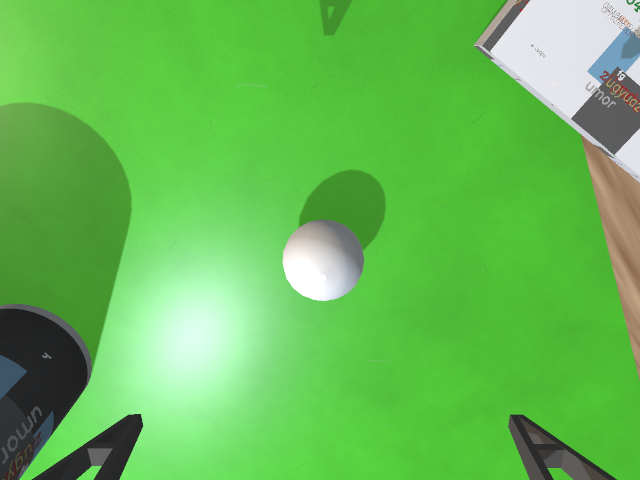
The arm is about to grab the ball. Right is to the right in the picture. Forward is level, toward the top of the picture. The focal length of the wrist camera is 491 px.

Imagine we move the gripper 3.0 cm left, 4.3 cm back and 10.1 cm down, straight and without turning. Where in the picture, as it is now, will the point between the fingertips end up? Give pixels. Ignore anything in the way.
(265, 343)

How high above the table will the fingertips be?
1.4 cm

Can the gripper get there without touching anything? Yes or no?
Yes

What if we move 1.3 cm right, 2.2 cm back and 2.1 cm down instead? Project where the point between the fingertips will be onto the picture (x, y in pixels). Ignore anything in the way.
(364, 429)

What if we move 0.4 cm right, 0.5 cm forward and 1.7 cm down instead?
(338, 366)
